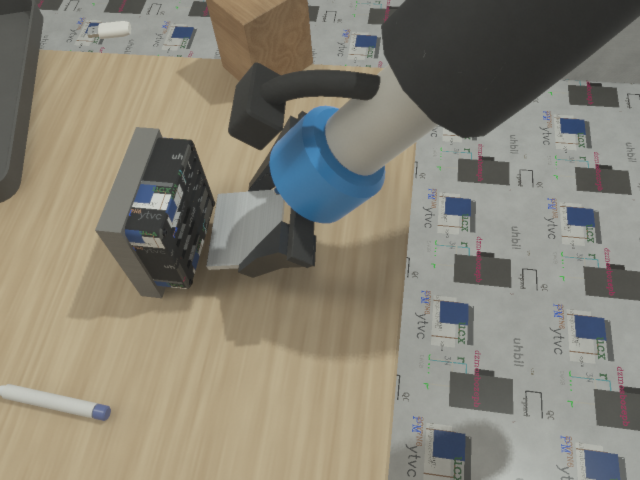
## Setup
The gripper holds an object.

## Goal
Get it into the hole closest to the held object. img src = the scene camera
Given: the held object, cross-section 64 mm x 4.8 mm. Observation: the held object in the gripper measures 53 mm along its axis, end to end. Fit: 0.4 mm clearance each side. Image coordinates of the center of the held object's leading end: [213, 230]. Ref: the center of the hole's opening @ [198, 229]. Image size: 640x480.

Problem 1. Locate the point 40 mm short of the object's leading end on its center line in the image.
[265, 227]
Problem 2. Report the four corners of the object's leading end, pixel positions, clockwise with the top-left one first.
[217, 193], [219, 197], [208, 269], [206, 266]
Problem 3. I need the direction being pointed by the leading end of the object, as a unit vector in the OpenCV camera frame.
[-0.98, 0.06, 0.18]
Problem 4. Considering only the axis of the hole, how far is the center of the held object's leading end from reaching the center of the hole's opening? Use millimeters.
11.9 mm
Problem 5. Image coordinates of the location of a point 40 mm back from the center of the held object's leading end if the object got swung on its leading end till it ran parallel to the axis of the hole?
[265, 235]
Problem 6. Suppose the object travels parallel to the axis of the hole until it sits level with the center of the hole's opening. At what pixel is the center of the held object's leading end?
[197, 229]
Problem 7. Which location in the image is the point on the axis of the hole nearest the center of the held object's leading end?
[214, 231]
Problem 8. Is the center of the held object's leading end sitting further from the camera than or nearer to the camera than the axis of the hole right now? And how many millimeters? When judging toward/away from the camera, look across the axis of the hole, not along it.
Hard to tell from this view: probably between 9.0 mm nearer and 1.0 mm further. A closer look or another angle would help.
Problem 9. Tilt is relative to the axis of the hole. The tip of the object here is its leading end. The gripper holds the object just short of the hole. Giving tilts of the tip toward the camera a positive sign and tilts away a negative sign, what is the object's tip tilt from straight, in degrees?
-2.7°
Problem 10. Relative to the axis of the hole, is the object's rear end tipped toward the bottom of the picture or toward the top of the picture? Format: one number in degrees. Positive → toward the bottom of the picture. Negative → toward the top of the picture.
-8.9
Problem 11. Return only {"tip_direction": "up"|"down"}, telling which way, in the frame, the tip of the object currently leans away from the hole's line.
{"tip_direction": "down"}
